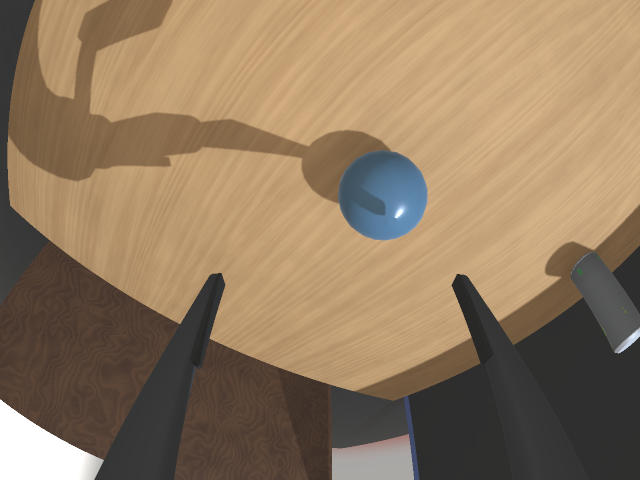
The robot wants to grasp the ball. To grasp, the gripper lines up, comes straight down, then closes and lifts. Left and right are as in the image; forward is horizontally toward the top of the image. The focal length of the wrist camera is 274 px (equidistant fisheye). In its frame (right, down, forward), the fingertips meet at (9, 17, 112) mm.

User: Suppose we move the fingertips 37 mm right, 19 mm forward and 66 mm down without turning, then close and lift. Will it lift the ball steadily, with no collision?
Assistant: No.
